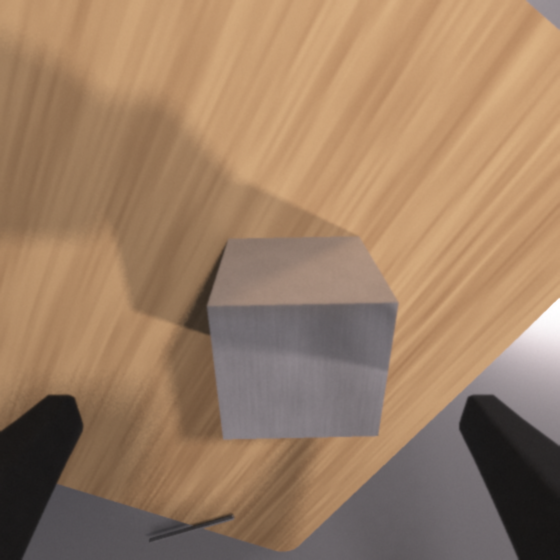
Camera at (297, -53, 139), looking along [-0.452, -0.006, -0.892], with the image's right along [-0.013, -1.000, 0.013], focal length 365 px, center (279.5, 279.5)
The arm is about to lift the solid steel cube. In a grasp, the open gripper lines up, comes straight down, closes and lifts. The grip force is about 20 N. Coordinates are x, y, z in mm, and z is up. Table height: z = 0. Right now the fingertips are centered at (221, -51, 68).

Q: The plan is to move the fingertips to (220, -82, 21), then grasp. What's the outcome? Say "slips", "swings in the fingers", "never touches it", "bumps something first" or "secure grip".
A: secure grip

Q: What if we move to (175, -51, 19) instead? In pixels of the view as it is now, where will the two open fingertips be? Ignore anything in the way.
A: (159, 403) and (390, 403)
